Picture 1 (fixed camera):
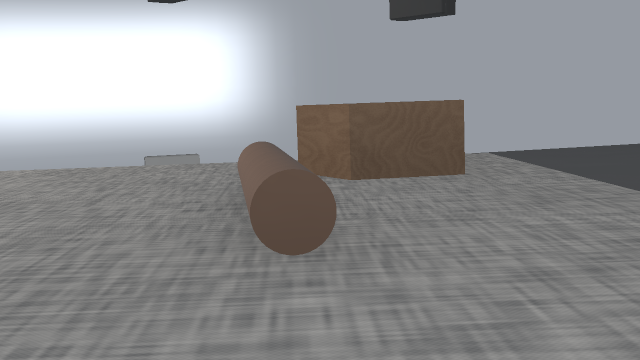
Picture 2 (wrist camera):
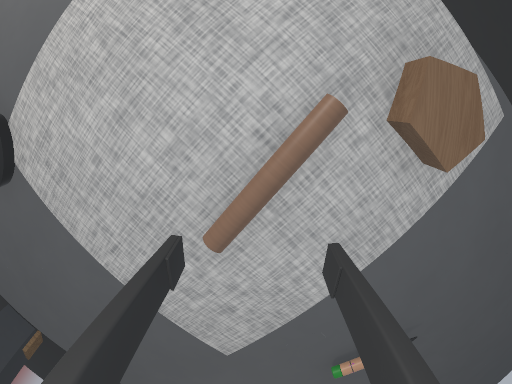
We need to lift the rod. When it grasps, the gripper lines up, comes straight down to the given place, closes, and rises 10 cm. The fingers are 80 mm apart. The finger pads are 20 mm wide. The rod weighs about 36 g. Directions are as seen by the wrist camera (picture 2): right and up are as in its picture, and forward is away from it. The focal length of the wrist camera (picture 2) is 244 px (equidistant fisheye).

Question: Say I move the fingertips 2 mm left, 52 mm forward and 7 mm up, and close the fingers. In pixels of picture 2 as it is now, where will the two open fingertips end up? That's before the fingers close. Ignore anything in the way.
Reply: (200, 227) and (304, 232)

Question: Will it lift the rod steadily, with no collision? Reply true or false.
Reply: true
